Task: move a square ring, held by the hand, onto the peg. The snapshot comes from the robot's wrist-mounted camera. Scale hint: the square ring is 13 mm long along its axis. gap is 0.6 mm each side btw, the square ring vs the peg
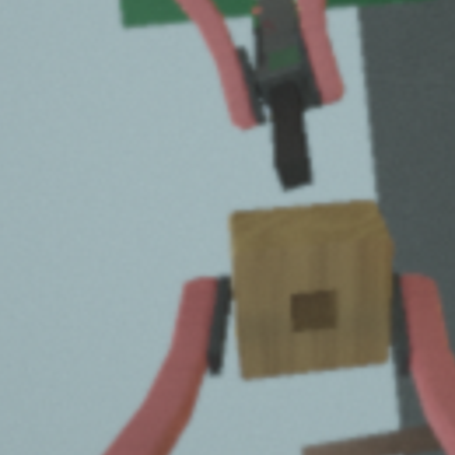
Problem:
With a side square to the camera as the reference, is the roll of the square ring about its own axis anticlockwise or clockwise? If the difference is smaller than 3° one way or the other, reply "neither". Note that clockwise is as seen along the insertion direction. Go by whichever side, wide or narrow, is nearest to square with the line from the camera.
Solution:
clockwise
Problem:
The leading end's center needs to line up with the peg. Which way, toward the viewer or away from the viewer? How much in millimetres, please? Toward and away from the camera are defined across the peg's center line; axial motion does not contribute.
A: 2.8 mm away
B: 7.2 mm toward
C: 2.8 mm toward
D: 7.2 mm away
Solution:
C
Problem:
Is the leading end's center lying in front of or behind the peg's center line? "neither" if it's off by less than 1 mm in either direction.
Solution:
behind
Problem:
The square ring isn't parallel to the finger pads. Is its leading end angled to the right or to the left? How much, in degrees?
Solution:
9° left
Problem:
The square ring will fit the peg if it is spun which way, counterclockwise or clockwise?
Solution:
counterclockwise
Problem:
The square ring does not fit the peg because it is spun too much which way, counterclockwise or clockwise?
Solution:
clockwise
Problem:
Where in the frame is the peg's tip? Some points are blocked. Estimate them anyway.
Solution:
(294, 174)
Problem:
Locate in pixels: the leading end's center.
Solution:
(303, 266)
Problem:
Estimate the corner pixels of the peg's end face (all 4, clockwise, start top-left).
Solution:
(273, 166), (304, 156), (314, 183), (283, 192)
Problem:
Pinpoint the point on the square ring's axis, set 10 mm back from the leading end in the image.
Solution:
(312, 300)
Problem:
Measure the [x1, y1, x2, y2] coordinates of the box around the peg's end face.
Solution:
[273, 156, 314, 192]
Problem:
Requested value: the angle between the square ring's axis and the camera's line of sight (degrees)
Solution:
35
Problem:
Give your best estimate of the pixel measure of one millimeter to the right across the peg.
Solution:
4.9
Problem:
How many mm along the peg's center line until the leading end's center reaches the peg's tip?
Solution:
27.9 mm
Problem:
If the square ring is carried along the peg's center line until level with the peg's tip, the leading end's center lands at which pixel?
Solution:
(295, 186)
